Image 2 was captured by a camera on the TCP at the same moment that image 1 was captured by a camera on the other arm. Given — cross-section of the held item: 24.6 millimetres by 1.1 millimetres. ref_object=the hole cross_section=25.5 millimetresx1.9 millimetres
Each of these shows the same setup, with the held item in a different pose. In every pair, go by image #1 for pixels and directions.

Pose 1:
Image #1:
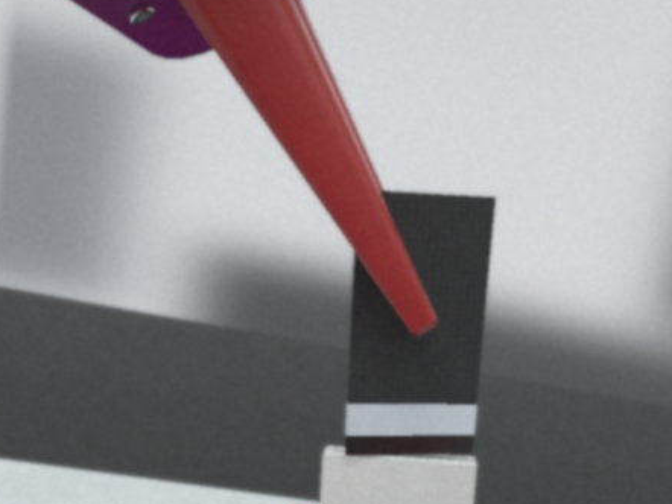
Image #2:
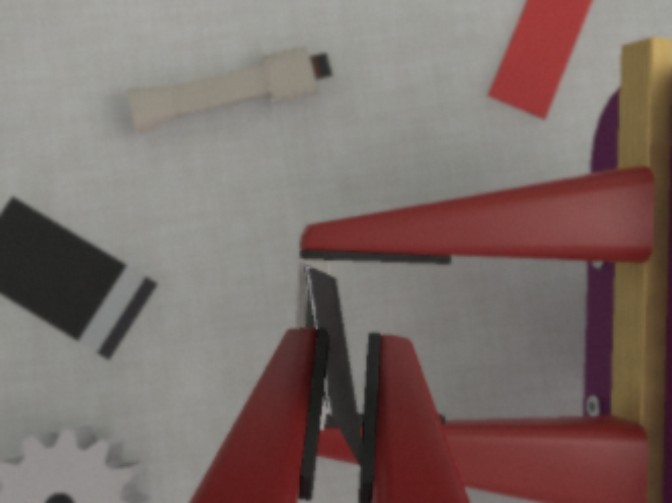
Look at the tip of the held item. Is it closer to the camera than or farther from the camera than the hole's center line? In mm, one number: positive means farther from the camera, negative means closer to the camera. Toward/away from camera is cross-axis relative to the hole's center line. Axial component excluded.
-1.3
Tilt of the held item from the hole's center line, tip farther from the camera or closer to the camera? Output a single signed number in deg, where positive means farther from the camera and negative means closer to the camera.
7
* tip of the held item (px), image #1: (409, 453)
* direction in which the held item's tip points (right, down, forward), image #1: [-0.07, 0.95, 0.30]

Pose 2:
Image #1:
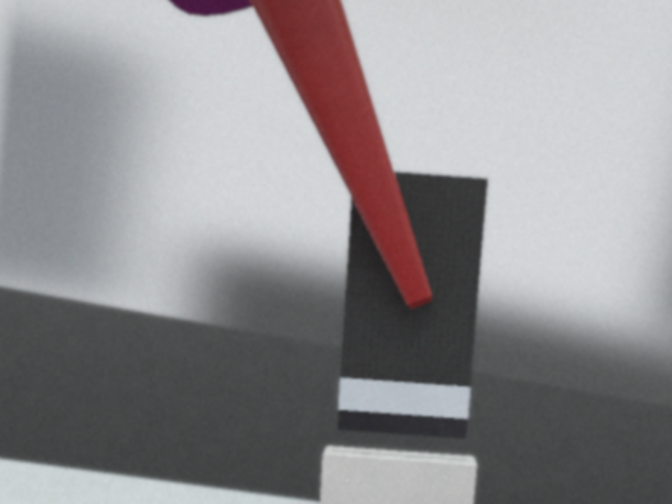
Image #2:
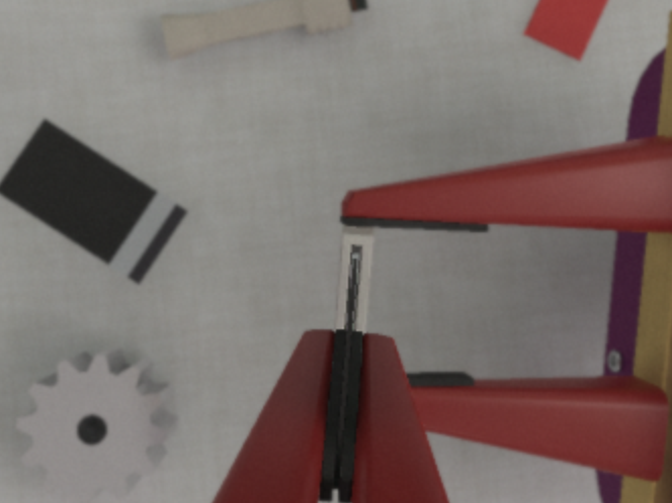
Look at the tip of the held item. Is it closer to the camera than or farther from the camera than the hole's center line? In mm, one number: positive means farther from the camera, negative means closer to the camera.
0.0
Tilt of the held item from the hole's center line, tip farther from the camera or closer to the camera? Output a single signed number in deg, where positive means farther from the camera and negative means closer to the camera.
0
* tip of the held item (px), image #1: (401, 433)
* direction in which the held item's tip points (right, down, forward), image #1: [-0.07, 0.98, 0.18]

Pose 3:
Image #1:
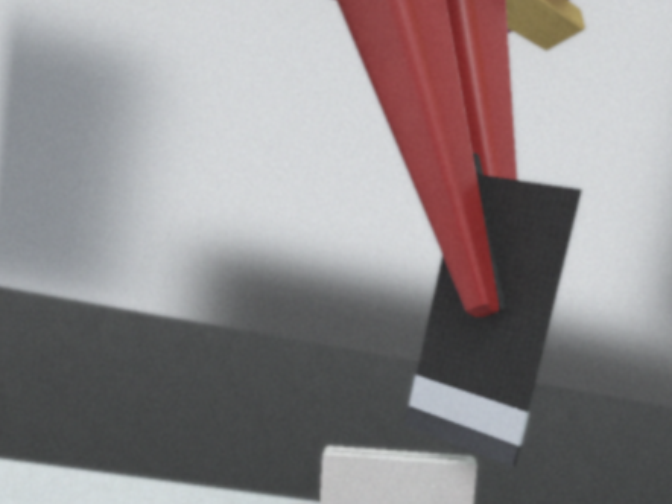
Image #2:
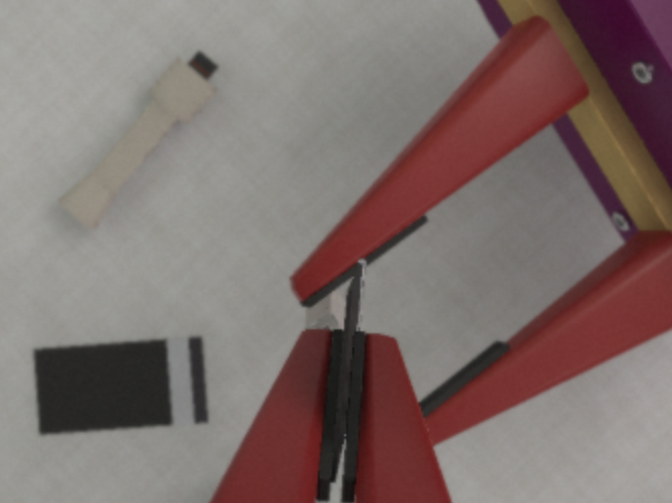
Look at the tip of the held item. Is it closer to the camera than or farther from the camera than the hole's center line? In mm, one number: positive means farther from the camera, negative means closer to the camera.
-5.2
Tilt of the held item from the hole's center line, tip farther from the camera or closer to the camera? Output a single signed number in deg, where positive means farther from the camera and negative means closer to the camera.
0
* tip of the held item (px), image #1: (457, 444)
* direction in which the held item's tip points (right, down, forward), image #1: [-0.21, 0.96, 0.19]
